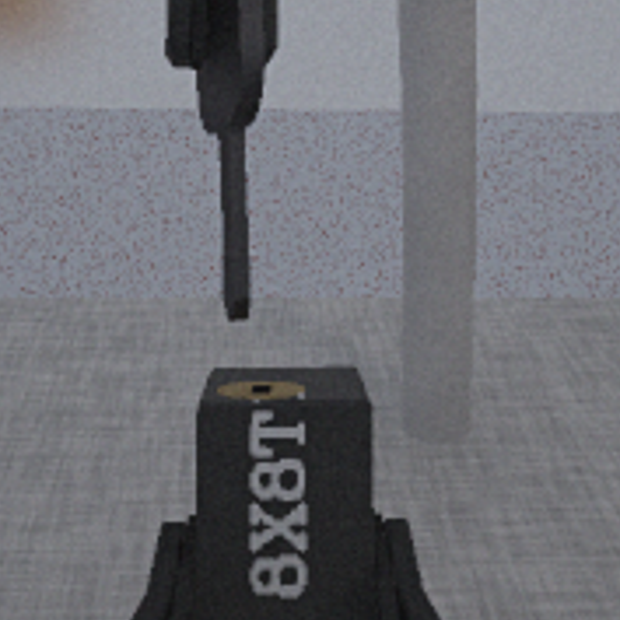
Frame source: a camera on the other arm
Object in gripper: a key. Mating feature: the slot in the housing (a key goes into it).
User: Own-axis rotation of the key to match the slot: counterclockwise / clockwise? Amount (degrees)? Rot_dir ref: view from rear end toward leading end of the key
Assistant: Unclear from this view: somewhere between 50° clockwise and 14° clockwise. I'd look again from closer, or from another side.

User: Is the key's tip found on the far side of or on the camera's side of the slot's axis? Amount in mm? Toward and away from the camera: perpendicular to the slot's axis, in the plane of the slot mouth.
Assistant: Unclear from this view: probably between 6.0 mm to the camera's side and 5.0 mm to the far side. I'd look again from closer, or from another side.

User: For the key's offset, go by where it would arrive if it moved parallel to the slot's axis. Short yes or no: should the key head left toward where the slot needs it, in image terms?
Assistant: No

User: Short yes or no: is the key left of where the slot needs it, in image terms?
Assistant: Yes

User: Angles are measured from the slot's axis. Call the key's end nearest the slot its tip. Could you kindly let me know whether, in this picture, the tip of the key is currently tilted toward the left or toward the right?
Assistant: The tip is tilted toward the right.

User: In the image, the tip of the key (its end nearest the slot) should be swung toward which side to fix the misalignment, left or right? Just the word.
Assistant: left

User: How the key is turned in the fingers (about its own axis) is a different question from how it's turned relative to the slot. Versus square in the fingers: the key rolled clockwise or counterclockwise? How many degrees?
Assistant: Can't tell exactly from this view: probably between 20° clockwise and 17° counterclockwise. A closer look or another angle would help.
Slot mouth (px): [261, 389]
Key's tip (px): [237, 320]
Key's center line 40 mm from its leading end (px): [227, 44]
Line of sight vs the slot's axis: 79°
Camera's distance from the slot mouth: 16.0 cm

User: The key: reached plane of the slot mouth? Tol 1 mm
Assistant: No
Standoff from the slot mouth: 9.3 mm
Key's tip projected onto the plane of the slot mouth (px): [237, 389]
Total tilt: 5°
